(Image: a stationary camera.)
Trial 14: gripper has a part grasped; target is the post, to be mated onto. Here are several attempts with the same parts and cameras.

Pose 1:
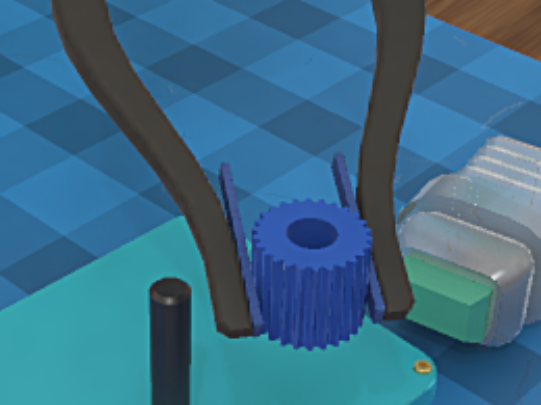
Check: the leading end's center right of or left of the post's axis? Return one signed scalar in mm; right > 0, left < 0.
29

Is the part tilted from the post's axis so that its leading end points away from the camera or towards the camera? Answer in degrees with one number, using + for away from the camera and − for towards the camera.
0

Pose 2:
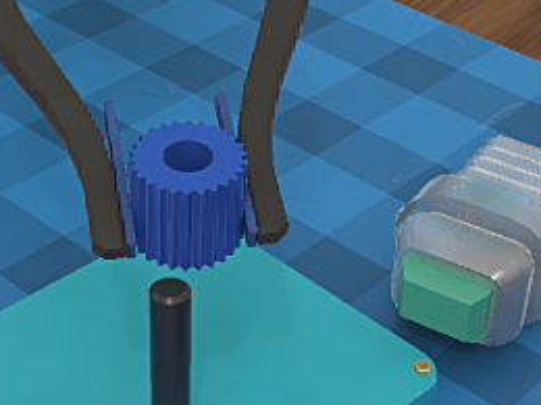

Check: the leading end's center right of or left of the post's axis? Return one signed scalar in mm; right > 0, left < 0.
3

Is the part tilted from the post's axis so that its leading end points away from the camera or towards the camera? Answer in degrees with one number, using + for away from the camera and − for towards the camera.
5
